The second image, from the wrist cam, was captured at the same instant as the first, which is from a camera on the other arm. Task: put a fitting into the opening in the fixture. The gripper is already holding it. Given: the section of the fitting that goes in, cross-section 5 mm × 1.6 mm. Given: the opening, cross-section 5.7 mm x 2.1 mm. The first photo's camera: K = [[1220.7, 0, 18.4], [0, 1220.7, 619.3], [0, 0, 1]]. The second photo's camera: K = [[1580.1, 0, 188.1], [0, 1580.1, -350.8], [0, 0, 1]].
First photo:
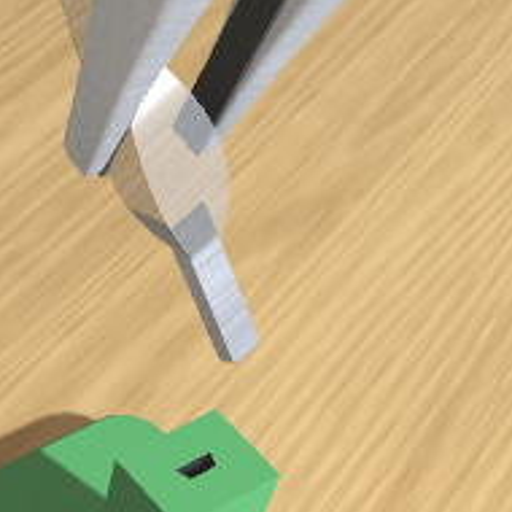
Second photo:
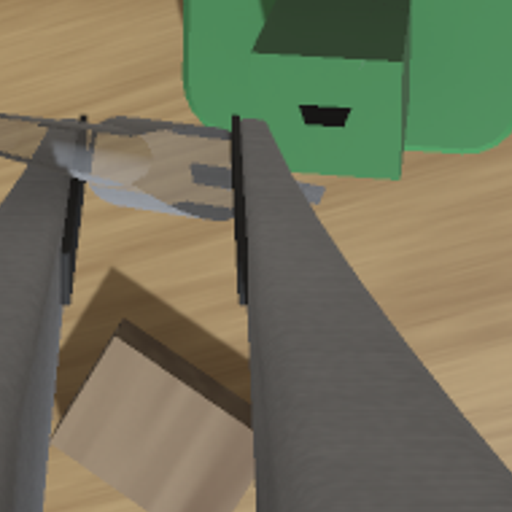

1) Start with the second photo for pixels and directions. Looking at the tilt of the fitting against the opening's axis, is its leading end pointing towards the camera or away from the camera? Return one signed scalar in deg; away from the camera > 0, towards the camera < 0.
17
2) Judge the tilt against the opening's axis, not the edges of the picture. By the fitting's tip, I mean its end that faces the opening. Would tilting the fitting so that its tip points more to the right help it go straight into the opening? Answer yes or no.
no
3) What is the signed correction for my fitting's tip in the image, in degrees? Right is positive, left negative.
-26°
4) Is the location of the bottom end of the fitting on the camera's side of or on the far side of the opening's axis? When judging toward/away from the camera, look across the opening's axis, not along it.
far side
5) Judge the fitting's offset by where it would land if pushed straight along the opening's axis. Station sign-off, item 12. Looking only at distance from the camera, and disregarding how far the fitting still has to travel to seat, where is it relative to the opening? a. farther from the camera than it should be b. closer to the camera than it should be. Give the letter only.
a
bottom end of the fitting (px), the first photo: (243, 352)
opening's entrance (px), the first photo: (198, 466)
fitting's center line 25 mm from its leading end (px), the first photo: (163, 158)
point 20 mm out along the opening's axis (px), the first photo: (236, 346)
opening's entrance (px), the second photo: (324, 116)
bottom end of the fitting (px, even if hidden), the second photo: (305, 193)
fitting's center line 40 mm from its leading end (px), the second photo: (68, 147)
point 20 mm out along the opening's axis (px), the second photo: (306, 181)
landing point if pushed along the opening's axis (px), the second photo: (324, 126)
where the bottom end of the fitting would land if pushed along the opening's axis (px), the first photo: (203, 472)
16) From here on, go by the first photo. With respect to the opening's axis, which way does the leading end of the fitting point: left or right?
right
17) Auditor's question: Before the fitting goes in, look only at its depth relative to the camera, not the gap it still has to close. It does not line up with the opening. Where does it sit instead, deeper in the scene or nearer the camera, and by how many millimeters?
Nearer the camera, 1 mm
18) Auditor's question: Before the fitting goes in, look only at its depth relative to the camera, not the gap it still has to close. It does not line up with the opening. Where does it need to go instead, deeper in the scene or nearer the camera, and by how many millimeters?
Deeper in the scene, 1 mm
